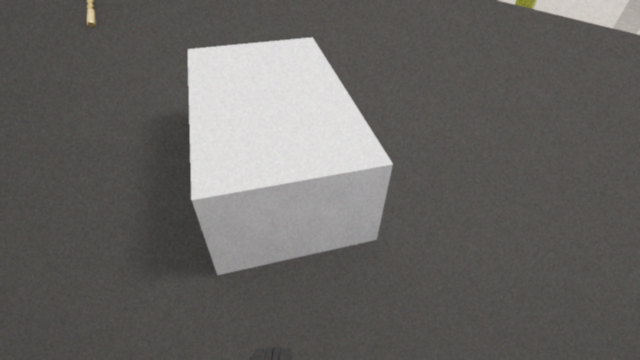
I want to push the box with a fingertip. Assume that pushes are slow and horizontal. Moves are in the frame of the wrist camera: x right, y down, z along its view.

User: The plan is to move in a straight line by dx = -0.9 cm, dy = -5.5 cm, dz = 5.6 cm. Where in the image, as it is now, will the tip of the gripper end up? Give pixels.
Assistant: [269, 161]

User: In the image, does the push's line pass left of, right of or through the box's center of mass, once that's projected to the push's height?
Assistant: Through it

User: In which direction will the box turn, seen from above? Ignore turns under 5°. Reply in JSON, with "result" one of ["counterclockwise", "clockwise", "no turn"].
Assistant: {"result": "no turn"}

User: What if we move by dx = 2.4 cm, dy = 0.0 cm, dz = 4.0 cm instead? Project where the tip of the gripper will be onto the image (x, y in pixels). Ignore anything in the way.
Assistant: [352, 305]

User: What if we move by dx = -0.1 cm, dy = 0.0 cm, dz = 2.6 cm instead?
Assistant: [279, 320]
